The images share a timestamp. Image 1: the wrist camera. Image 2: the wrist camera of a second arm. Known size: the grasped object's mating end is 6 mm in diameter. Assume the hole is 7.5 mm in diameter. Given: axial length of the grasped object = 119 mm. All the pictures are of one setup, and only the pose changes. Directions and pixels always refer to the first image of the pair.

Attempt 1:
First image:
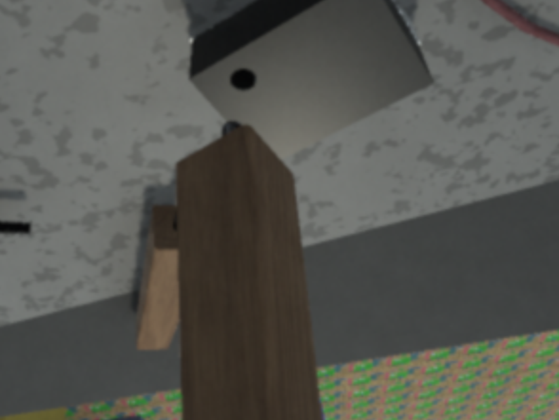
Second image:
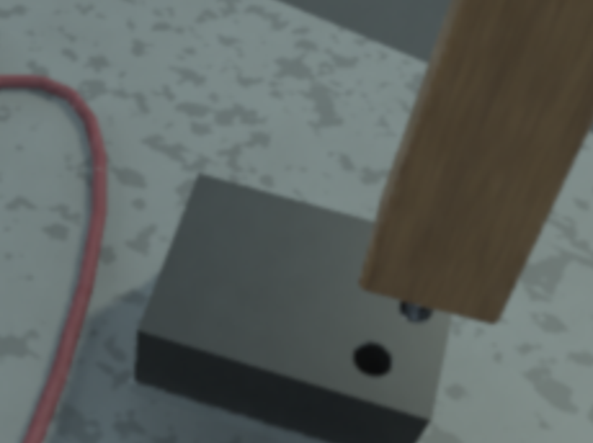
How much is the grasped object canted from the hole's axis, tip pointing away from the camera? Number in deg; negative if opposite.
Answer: 0.3
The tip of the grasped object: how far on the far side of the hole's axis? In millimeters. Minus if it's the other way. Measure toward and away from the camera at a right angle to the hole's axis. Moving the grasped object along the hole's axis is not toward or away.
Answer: -0.1
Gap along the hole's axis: 22.5 mm

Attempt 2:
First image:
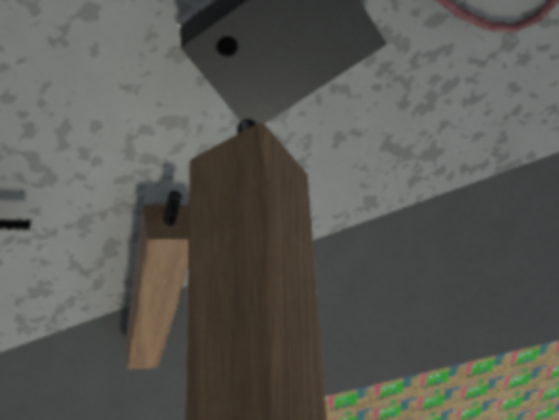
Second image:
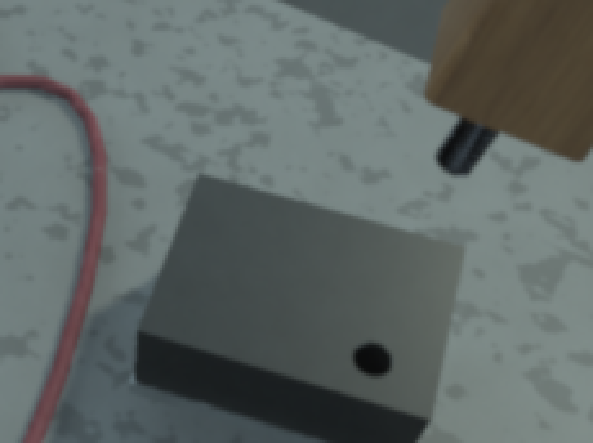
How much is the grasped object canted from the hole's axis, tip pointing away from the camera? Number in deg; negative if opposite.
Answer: -9.3
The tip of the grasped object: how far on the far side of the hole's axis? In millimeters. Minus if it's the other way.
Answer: -1.1
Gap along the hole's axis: 59.2 mm

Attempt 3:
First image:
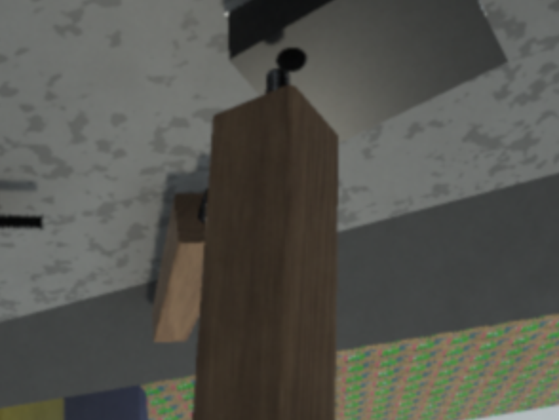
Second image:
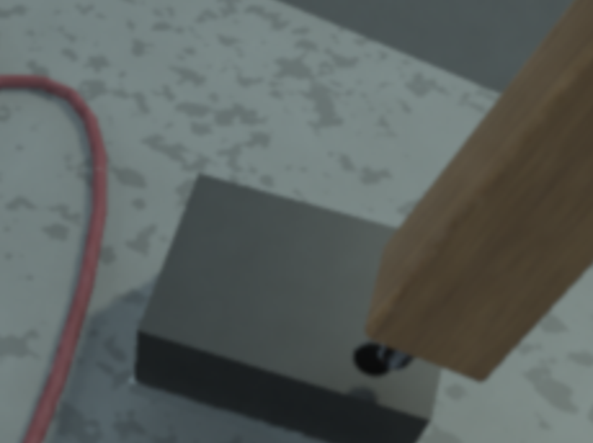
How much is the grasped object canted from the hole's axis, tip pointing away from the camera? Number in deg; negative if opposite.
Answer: -7.7
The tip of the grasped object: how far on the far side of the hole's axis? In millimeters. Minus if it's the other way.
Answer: -0.9
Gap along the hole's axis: 6.8 mm

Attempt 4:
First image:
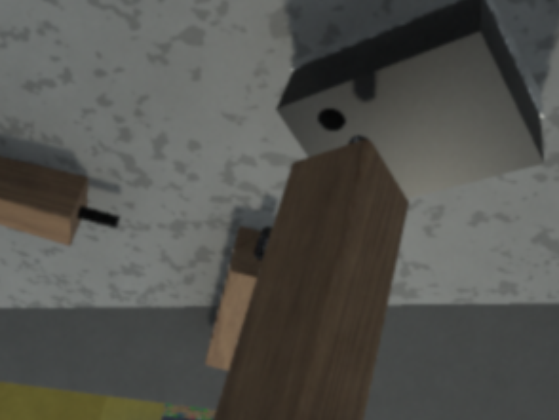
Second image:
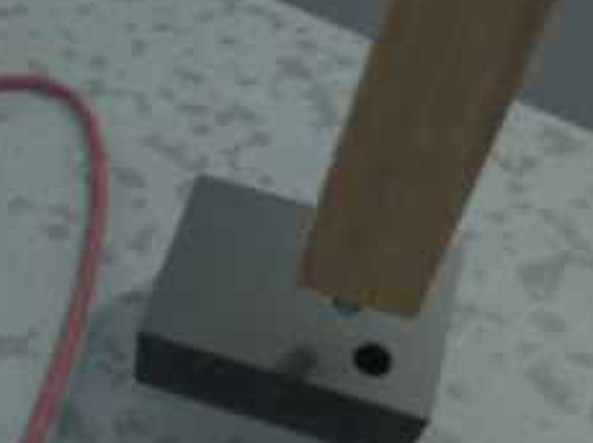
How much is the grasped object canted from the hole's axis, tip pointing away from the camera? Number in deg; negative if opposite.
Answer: 0.0
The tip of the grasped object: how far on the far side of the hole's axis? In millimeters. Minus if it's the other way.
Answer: -1.7
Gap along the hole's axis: 8.9 mm
